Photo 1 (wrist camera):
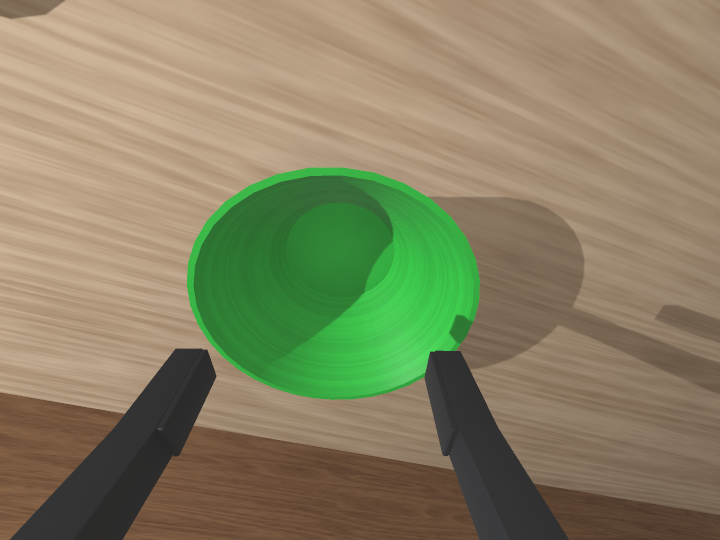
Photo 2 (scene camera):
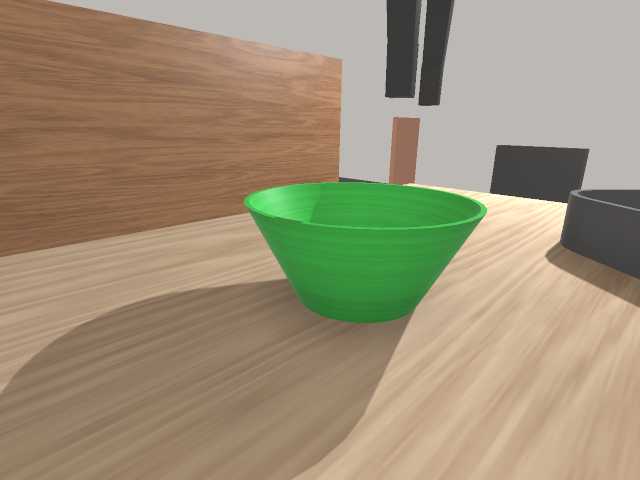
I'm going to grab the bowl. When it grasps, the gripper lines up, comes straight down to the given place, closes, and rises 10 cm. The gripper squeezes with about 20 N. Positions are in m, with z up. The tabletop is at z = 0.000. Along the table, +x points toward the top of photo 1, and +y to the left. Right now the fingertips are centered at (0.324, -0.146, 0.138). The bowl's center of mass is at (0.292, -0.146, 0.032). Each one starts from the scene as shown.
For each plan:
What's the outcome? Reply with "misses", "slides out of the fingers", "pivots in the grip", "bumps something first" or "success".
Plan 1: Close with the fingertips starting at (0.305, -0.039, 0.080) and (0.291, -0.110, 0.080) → misses
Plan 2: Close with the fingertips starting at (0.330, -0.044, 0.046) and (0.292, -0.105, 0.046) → pivots in the grip
